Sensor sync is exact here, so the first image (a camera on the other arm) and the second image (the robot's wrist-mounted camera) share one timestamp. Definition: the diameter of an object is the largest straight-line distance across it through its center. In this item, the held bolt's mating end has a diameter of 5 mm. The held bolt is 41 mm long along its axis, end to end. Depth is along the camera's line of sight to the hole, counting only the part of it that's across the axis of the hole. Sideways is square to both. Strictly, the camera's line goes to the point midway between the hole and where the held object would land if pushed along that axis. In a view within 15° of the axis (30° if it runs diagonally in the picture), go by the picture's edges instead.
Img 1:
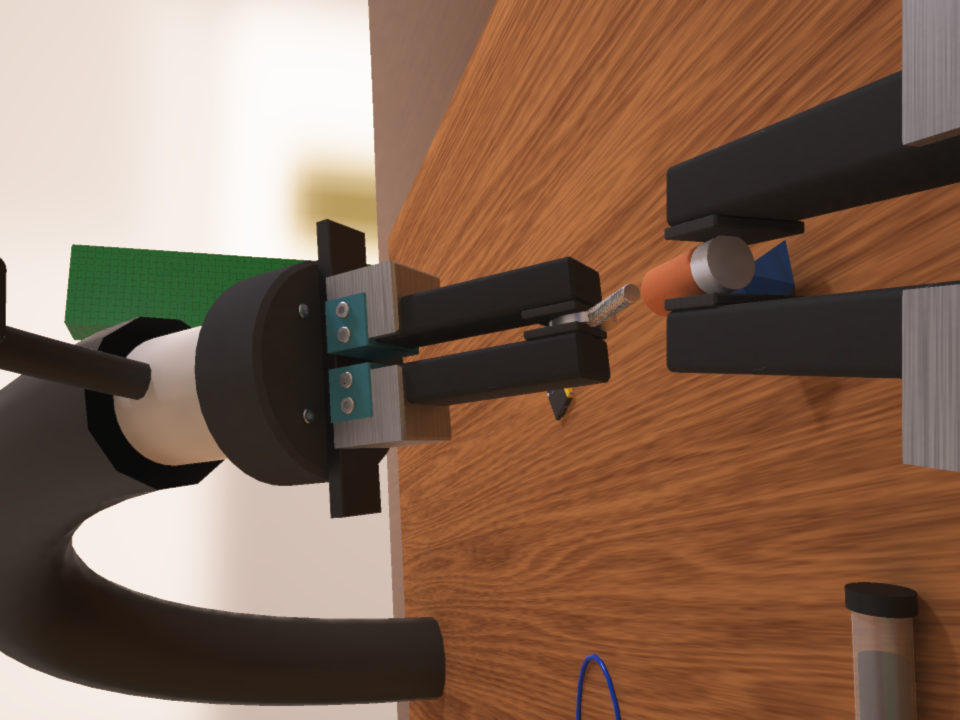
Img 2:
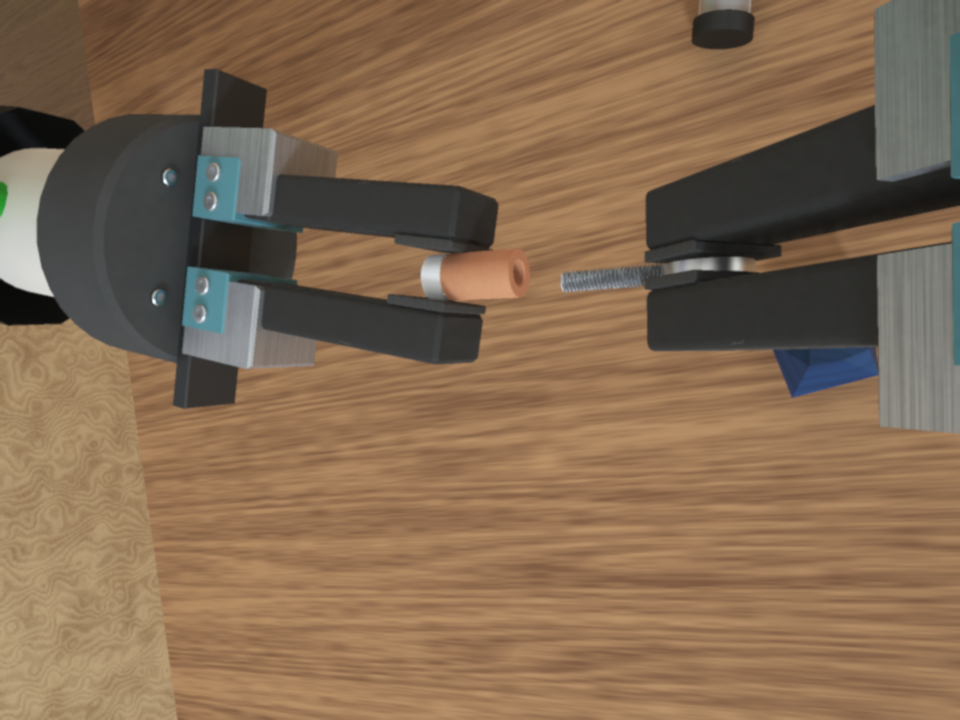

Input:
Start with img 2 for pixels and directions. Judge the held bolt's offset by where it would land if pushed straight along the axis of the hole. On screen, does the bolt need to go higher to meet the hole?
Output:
Yes
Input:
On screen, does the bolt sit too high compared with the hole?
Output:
No
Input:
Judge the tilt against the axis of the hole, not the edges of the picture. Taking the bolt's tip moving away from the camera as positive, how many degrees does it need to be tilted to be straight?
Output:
6°
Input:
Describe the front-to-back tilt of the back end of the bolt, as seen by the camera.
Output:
Leaning away from the camera
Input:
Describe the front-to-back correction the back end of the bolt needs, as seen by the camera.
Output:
Leaning toward the camera
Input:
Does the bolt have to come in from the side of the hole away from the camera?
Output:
No
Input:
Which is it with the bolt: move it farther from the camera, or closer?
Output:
Move it farther from the camera, 1.2 mm.
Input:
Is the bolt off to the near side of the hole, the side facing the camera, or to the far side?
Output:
near
